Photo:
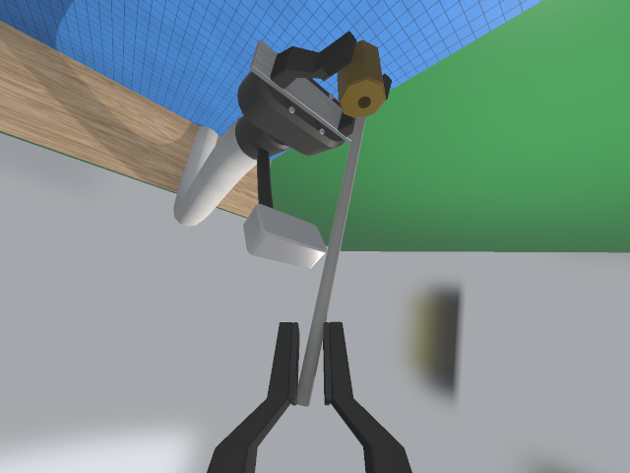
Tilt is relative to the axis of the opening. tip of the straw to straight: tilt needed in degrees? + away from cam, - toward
-4°
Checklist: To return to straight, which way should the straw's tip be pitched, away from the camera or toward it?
The tip should be pitched 4° toward the camera.
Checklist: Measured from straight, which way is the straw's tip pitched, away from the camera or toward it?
The tip is pitched 4° away from the camera.
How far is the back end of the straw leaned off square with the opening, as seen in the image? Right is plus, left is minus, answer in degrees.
-12°
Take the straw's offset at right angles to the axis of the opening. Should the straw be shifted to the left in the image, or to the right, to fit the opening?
It should be shifted to the right.
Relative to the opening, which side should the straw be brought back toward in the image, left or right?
Right
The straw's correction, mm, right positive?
4 mm
